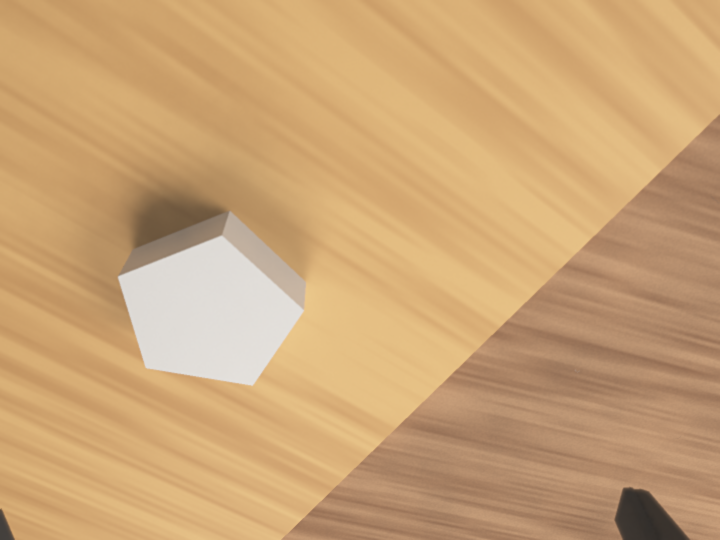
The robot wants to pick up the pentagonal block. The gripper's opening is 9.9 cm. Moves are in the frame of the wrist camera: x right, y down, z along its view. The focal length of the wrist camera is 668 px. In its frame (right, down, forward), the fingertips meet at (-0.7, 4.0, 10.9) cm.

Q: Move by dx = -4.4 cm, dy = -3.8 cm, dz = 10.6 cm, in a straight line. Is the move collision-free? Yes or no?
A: No

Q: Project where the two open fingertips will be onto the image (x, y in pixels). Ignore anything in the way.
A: (46, 279) and (355, 271)

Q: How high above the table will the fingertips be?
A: -2.4 cm
